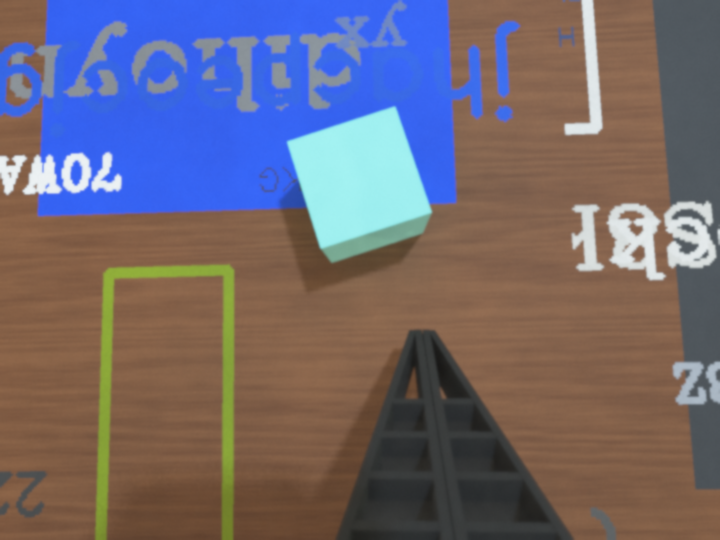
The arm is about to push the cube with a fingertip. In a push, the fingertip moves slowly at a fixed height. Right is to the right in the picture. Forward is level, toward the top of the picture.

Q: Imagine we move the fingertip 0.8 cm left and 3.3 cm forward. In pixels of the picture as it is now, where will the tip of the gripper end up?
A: [389, 218]

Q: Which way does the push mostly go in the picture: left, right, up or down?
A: up

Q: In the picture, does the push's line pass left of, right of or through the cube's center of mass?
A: Right of it

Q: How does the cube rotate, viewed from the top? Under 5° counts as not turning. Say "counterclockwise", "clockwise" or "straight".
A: counterclockwise

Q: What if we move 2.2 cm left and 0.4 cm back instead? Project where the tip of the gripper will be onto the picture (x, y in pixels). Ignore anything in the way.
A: [334, 361]

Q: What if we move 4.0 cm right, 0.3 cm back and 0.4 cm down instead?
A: [576, 358]

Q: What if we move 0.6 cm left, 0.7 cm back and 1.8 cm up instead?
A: [401, 381]

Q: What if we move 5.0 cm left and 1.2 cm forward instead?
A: [228, 300]
